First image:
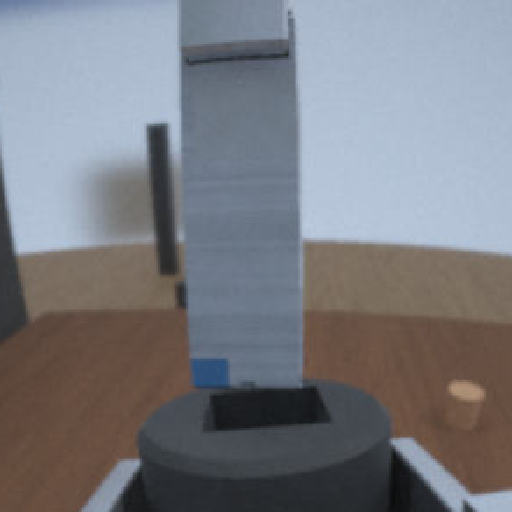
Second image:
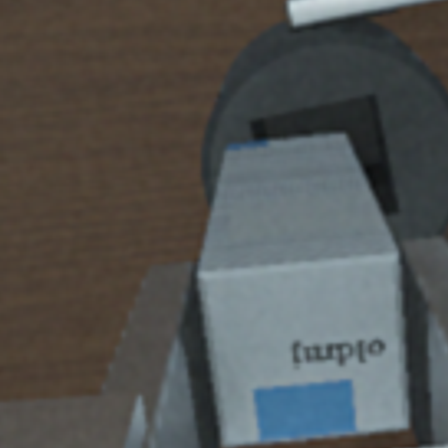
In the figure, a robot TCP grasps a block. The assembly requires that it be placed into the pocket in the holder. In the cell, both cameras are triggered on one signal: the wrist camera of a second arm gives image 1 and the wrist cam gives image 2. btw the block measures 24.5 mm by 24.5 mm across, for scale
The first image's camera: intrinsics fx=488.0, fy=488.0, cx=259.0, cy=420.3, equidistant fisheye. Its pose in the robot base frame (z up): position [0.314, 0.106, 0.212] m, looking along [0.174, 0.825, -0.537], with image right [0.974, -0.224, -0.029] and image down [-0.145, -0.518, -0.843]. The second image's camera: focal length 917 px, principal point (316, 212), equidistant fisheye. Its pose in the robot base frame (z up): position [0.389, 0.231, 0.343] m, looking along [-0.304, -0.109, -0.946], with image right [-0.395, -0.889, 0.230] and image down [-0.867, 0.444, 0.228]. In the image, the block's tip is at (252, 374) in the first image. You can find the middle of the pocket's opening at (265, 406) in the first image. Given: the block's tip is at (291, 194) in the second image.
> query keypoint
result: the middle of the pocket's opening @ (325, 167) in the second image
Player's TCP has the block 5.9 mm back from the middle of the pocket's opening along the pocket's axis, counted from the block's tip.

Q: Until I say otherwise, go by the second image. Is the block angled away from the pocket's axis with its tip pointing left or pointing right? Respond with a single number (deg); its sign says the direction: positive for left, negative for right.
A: 1.3
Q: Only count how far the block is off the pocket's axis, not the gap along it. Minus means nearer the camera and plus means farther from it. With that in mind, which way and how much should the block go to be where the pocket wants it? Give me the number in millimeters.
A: -3.6 mm
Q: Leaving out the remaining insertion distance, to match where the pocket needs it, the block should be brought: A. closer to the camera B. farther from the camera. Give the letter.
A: A
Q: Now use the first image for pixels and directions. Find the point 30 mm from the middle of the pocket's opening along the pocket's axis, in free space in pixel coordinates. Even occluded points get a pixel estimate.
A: (255, 278)
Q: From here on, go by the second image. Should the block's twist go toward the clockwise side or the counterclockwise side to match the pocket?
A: counterclockwise
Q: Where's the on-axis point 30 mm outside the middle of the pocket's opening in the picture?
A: (332, 211)
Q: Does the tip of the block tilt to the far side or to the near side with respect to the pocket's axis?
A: far side
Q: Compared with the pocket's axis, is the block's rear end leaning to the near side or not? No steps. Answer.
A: yes
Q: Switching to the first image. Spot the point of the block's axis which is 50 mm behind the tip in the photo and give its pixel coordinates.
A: (246, 169)
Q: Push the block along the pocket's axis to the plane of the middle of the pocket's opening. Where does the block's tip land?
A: (254, 396)
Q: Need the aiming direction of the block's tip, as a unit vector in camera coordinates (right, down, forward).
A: [0.02, 0.93, 0.37]
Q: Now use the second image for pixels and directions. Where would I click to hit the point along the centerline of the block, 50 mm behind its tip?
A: (298, 269)
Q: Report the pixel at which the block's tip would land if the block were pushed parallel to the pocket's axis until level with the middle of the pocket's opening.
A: (291, 186)
